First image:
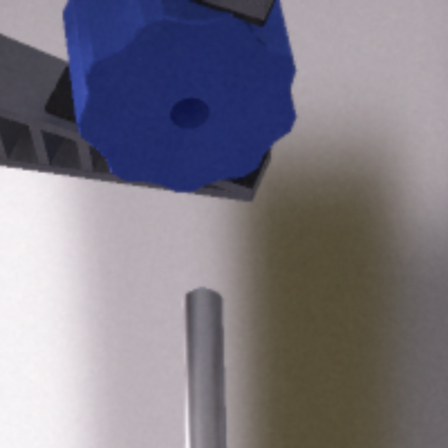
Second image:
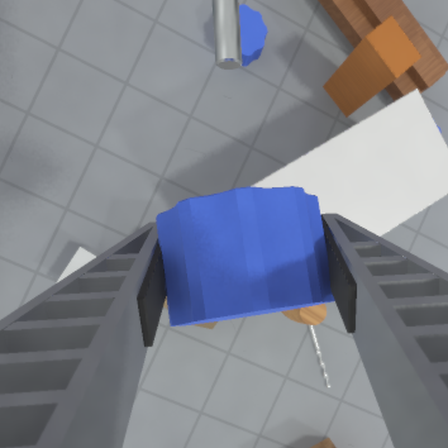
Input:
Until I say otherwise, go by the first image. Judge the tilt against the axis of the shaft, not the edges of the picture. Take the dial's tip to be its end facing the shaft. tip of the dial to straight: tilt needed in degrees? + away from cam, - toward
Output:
+5°

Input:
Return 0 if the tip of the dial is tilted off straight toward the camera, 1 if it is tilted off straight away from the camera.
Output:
0

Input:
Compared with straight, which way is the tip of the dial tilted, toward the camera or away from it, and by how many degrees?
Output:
Toward the camera, 5°

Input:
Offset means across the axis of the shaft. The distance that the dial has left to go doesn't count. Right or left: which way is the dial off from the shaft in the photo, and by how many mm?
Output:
Left, 1.2 mm

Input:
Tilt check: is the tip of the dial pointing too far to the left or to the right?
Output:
right

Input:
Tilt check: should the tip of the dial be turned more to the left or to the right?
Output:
left

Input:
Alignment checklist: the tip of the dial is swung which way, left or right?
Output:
right
